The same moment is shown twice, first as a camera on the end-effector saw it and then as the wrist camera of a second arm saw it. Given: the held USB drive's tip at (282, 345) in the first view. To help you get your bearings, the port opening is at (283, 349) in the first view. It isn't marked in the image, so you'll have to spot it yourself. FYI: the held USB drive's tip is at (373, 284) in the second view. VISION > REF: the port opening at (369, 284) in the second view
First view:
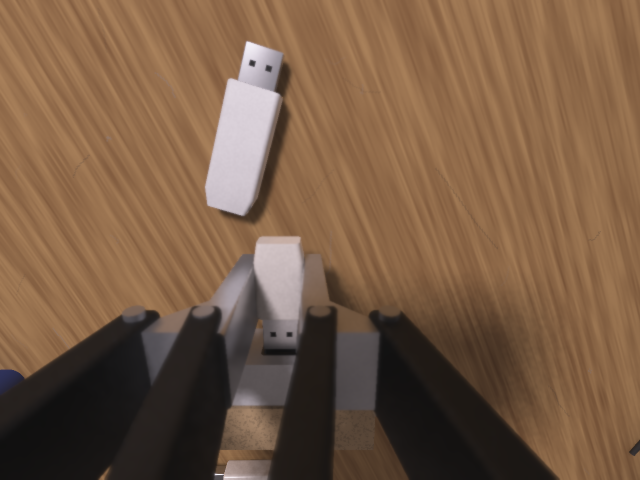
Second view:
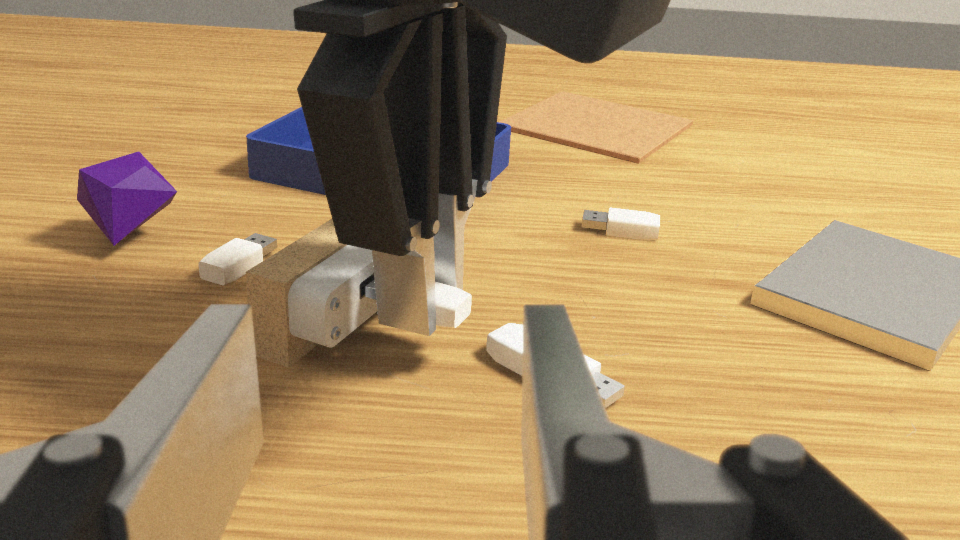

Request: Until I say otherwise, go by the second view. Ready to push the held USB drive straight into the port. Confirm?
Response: Yes. It's lined up and straight, so slide it straight in.
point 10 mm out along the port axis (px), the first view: (282, 322)
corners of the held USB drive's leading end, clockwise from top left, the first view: (265, 342), (300, 342), (300, 349), (263, 349)
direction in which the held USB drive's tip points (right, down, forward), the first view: [0.00, 0.96, 0.27]
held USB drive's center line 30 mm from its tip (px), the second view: (446, 306)
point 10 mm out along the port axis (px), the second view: (393, 291)
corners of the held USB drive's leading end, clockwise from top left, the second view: (364, 286), (382, 272), (382, 283), (364, 296)
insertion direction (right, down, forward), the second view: [-0.90, -0.24, 0.36]
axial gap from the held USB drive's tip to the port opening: 1 mm
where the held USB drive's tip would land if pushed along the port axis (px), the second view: (370, 283)
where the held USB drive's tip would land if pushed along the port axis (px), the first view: (282, 349)
